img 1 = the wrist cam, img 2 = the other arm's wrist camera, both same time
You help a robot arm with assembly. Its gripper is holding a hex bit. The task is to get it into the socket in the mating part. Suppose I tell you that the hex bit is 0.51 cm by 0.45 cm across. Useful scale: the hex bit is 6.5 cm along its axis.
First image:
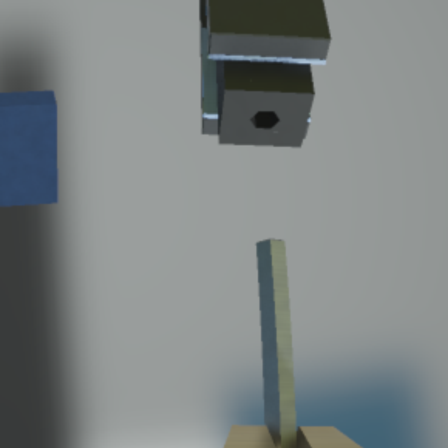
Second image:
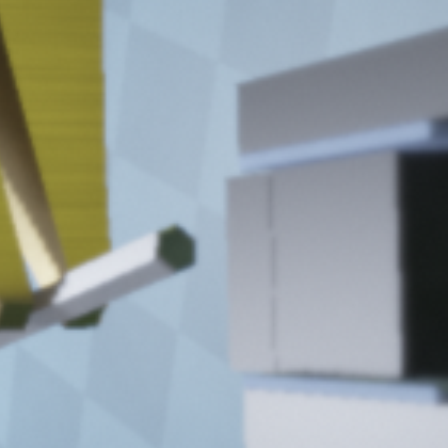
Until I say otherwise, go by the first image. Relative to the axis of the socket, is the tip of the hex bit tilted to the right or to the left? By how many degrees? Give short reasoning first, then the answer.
Tip at [270, 243]
20 mm back along its center line: [278, 372]
If it were straight, that would be at [274, 365]
The difference has a component of 3.1 px to the right
At about 6.95 px/mm, that's 3.1 / 6.95 = 0.4 mm
Its back end leans asin(0.4 / 20) = 1° that way, so its tip points to the left
Answer: left, 1°
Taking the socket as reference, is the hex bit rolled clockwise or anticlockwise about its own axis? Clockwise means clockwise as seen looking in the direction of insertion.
clockwise
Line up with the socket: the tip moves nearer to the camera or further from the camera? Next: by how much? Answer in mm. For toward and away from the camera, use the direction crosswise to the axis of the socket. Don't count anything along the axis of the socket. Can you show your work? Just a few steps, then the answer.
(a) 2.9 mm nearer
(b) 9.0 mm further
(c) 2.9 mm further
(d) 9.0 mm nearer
The first image: tip at [270, 243], socket at [265, 120]
The second image: tip at [177, 248], socket at [315, 271]
Let g be the gap along the axis, d the offset away from the first image's camera, and s the offset to the right in the first image
s ≈ -0.4 mm
In the first image it looks 18.8 mm out along the axis: 0.77 g + 0.64 d = 18.8
In the second image it looks -2.8 mm across the axis (down is positive): 0.98 d - 0.19 s = -2.8
Solving: g = 26.9 mm, d = -2.9 mm
Answer: c
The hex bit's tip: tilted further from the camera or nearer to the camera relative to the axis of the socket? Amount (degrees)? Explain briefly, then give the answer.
If it were straight, the hex bit would be seen about 60° from end-on
It's seen about 70° from end-on
Its back end leans 70 - 60 = 10° further from the camera, so its tip points nearer to the camera
Answer: nearer, 10°
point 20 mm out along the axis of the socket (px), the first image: [271, 214]
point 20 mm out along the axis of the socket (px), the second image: [202, 277]
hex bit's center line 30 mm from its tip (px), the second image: [48, 306]
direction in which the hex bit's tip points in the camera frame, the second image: [0.38, -0.18, -0.91]
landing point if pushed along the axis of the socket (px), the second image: [325, 235]
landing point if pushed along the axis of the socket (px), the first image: [261, 109]
